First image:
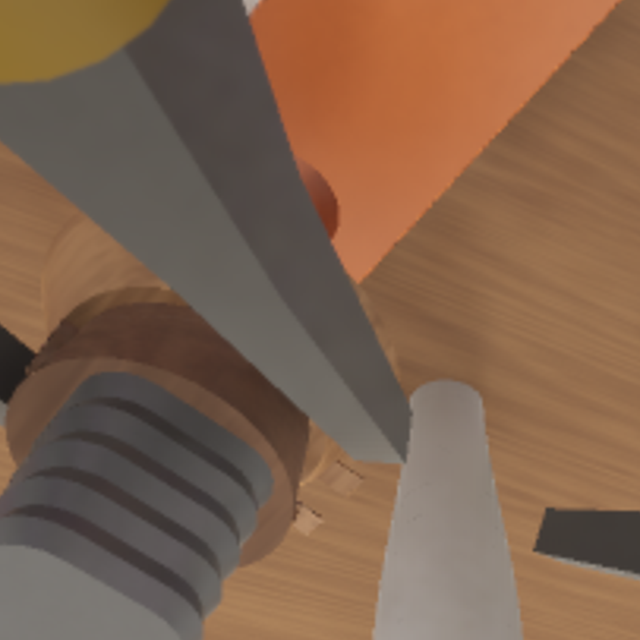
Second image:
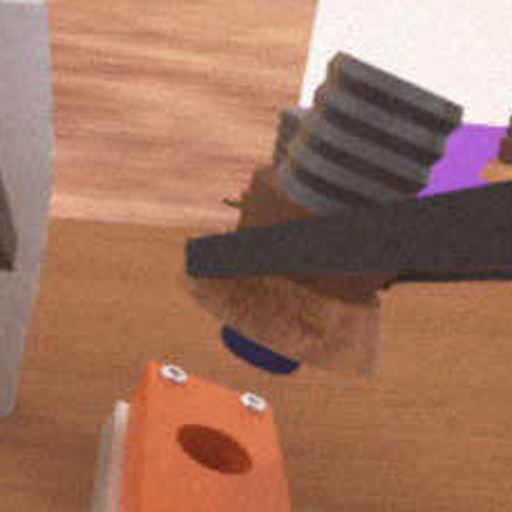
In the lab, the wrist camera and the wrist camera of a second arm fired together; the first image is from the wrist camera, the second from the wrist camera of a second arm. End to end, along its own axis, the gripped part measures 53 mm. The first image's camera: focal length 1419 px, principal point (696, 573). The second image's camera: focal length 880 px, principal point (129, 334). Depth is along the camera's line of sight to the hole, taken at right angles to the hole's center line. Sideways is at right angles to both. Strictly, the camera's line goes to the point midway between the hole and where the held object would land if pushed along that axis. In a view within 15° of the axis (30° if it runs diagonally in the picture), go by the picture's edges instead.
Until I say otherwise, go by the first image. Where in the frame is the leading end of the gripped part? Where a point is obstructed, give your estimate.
(247, 303)
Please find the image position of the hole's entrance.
(277, 203)
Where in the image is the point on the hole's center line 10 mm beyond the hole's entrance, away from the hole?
(255, 246)
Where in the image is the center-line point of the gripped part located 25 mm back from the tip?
(169, 439)
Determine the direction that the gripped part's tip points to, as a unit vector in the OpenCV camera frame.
[0.12, -0.72, 0.69]
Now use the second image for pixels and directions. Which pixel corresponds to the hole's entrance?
(214, 448)
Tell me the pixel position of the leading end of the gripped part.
(257, 352)
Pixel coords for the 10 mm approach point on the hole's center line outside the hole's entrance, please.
(234, 408)
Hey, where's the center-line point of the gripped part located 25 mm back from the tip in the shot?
(319, 232)
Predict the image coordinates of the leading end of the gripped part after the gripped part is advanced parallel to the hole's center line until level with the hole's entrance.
(207, 455)
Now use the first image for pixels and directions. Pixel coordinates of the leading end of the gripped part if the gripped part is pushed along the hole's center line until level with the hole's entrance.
(300, 195)
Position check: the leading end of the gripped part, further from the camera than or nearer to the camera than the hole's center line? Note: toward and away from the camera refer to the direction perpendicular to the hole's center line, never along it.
nearer
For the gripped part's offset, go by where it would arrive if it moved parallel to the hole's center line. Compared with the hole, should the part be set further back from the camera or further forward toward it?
Further back
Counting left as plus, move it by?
2.1 mm
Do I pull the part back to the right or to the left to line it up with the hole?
left
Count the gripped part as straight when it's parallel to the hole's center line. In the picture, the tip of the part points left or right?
right
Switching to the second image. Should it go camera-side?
No.
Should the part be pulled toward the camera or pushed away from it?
pushed
